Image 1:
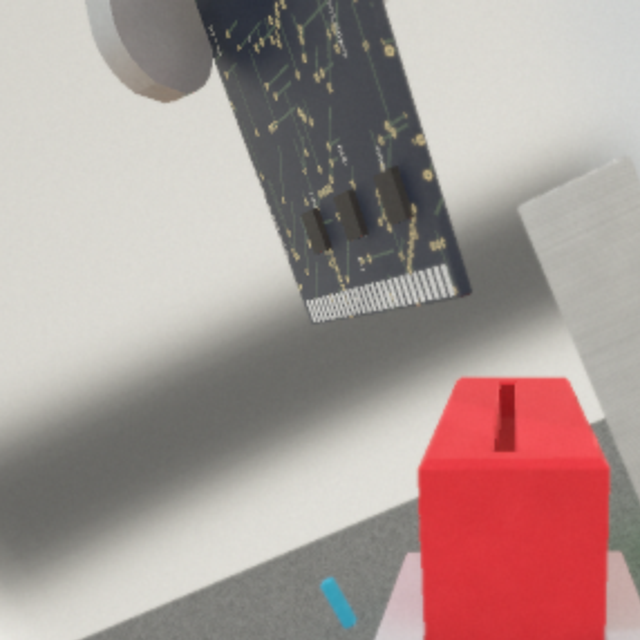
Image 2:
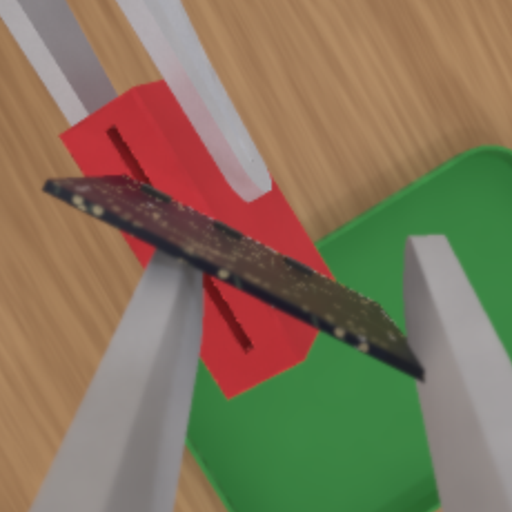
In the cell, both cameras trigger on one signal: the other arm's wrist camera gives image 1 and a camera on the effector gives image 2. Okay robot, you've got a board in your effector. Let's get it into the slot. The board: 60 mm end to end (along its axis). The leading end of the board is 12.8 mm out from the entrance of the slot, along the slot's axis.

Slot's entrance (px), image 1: (506, 409)
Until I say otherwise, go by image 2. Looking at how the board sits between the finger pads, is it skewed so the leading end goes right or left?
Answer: Left
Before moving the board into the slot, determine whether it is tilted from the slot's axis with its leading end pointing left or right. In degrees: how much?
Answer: Left, 13°
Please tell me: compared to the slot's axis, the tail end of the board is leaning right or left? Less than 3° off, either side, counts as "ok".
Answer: Right
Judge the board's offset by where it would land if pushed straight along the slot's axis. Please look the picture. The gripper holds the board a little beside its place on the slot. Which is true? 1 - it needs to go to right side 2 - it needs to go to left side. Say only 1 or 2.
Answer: 2
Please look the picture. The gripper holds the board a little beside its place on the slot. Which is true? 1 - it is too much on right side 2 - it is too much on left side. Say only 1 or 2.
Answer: 1
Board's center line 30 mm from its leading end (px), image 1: (300, 85)
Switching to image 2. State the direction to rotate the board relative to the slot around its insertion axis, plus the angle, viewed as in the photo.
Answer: clockwise, 32°
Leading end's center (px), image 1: (378, 312)
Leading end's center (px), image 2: (252, 243)
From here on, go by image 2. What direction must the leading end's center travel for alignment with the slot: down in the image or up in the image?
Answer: Down
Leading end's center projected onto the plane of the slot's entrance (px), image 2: (267, 227)
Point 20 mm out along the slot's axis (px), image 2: (146, 268)
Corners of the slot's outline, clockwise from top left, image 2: (104, 131), (113, 125), (253, 347), (244, 352)
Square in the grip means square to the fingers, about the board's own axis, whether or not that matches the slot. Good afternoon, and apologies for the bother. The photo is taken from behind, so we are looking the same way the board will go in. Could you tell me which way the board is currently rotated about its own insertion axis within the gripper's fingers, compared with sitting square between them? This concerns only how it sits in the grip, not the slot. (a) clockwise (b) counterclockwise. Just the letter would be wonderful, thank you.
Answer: a
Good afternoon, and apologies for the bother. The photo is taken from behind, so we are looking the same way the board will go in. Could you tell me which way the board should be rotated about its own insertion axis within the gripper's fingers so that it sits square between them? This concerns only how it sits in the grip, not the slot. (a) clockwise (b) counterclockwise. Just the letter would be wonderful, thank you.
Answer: b
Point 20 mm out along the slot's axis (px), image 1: (504, 258)
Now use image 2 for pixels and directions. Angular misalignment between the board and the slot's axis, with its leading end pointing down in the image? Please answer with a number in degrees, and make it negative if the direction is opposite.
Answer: 10
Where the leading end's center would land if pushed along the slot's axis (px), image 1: (382, 402)
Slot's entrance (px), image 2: (180, 241)
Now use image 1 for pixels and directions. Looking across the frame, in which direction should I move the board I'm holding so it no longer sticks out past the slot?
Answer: To the right.
